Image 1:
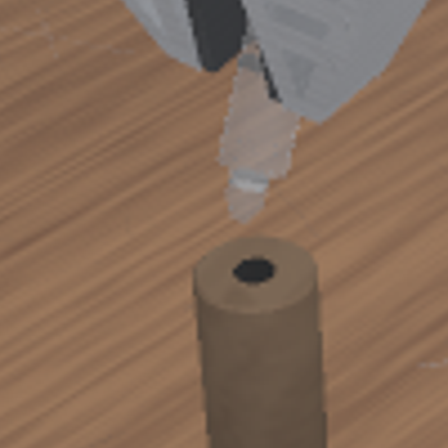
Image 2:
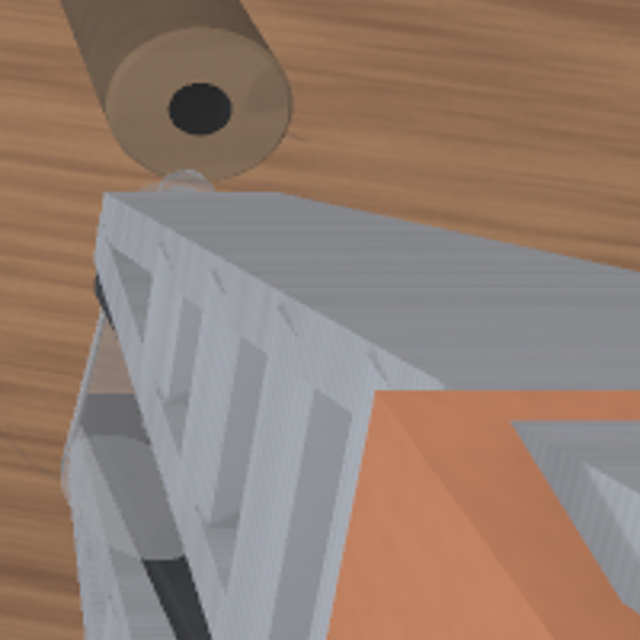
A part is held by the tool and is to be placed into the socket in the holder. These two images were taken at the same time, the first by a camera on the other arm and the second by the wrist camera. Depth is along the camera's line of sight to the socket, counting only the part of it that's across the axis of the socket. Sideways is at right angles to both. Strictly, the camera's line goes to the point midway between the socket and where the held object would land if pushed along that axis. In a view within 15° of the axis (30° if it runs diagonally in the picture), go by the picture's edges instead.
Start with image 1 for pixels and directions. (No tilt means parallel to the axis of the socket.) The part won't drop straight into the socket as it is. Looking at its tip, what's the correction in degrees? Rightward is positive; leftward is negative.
+16°
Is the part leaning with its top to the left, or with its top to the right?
Top to the right
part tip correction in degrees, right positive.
16
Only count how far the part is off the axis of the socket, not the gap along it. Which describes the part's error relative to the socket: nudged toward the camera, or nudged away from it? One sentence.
It's nudged away from the camera.
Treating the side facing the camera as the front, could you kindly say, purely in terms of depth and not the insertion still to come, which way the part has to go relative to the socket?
Toward the front
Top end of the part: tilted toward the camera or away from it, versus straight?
Away
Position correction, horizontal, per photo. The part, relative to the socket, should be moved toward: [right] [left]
Right
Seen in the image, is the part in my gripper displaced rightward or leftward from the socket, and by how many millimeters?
Leftward, 1 mm
